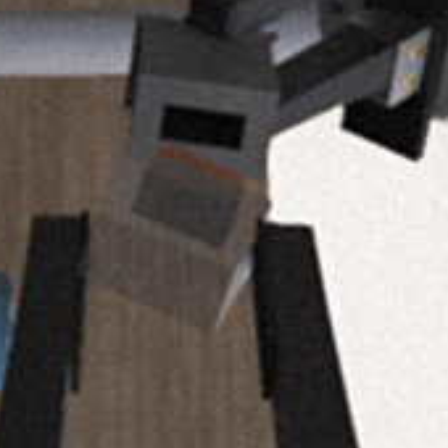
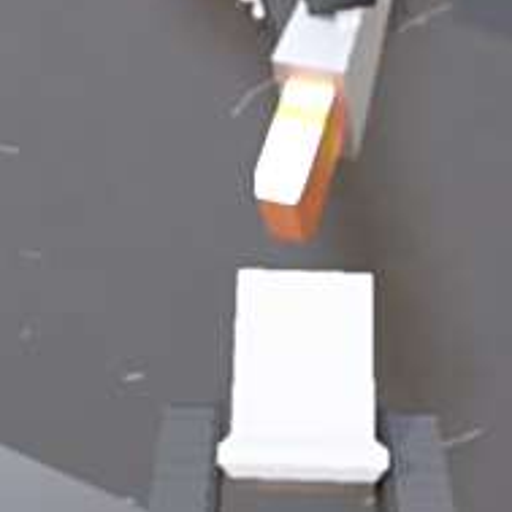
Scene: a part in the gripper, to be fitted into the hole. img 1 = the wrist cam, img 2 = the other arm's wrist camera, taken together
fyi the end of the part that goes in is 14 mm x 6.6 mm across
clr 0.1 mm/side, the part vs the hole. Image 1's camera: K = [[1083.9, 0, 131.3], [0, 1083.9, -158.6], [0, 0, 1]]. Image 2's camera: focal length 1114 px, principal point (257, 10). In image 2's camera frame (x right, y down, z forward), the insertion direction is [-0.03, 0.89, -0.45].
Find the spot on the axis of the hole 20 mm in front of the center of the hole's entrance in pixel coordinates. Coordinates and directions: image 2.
(303, 153)
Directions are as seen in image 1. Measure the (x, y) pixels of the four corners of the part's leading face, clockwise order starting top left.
(173, 145), (239, 172), (228, 203), (162, 176)
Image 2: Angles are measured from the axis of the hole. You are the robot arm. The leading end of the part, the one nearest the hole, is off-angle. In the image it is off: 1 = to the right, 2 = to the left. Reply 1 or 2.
2
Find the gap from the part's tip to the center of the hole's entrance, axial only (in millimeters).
10.2
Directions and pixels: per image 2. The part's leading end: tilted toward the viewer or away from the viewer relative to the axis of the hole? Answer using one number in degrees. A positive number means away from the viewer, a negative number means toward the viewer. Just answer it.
-11
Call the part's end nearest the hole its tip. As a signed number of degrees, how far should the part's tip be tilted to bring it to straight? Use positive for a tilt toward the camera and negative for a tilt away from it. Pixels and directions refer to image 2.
-11°
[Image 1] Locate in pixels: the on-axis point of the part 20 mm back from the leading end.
(185, 207)
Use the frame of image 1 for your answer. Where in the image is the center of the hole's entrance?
(202, 127)
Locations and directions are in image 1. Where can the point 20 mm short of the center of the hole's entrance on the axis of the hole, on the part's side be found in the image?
(205, 190)
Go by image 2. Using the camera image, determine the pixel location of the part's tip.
(281, 219)
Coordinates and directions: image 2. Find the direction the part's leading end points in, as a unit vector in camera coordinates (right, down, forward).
[-0.30, 0.76, -0.57]
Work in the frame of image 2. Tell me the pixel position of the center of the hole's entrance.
(301, 293)
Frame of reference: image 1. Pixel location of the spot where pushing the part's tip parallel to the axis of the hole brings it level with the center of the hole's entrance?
(199, 142)
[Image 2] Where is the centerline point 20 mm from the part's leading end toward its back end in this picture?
(319, 103)
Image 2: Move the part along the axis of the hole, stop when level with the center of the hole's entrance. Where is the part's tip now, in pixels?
(279, 292)
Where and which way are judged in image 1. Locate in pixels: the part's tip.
(200, 174)
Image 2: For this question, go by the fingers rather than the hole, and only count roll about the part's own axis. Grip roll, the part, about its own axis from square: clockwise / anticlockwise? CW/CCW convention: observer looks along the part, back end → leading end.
clockwise
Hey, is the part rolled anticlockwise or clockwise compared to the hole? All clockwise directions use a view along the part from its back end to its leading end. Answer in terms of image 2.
clockwise
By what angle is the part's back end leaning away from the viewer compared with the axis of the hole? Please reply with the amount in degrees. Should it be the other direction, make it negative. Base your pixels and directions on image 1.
-17
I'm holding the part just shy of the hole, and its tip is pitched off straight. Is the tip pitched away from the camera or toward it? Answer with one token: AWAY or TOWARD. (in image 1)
AWAY
